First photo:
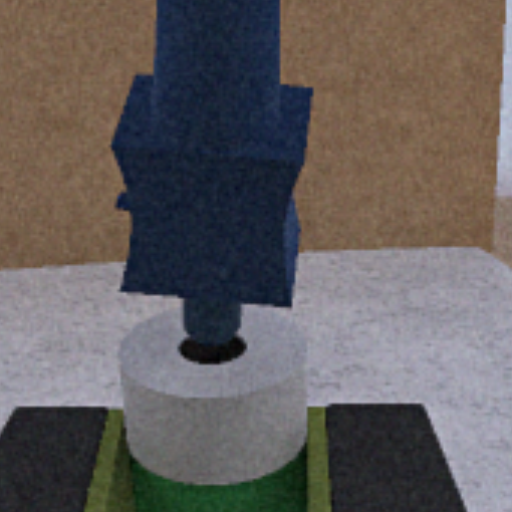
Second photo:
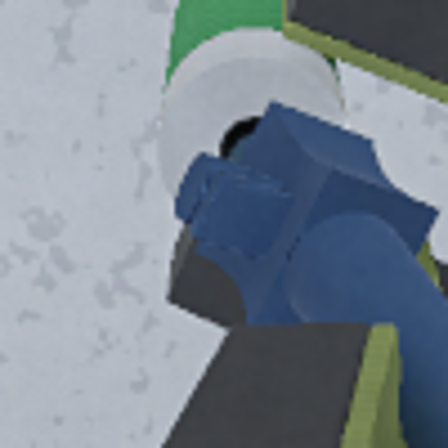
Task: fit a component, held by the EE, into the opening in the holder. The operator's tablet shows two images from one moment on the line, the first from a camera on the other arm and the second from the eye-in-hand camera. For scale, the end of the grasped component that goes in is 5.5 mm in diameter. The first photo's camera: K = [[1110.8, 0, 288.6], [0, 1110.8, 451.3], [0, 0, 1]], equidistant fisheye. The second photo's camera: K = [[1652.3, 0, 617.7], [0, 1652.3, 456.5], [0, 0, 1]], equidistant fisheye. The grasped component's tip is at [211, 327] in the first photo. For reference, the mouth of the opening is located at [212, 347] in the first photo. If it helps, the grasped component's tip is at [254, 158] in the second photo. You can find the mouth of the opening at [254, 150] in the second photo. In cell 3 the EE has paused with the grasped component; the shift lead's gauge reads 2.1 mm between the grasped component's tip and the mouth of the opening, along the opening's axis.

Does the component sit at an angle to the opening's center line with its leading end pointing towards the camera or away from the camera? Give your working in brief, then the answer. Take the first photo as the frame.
If it were straight, the component would be seen about 61° from end-on
It's seen about 45° from end-on
Its rear end leans 61 - 45 = 16° towards the camera, so its leading end points away from the camera
Answer: Away
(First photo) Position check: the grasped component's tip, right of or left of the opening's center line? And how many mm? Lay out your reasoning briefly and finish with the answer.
Leading end at [211, 327], opening at [212, 347]
Gap along the axis ≈ 2.1 mm
Pushed straight in, it lands at [212, 347]
Its miss has a component of 0.3 px right
Scale that way ≈ 10.74 px/mm
Offset = 0.3 / 10.74 = 0.0 mm
Answer: 0.0 mm
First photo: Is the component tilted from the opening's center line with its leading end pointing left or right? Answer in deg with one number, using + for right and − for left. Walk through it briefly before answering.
Leading end at [211, 327]
30 mm back along its center line: [217, 44]
If it were straight, that would be at [197, 5]
The difference has a component of 17.6 px right
At about 12.95 px/mm, that's 17.6 / 12.95 = 1.4 mm
Its rear end leans asin(1.4 / 30) = 3° that way, so its leading end points left
Answer: -3
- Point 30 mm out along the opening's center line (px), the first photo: [198, 30]
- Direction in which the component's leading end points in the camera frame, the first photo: [-0.06, 0.62, 0.78]
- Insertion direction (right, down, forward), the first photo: [0.01, 0.82, 0.58]
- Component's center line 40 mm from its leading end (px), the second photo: [427, 372]
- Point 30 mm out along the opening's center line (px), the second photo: [260, 289]
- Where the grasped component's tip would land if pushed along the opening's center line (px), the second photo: [254, 150]
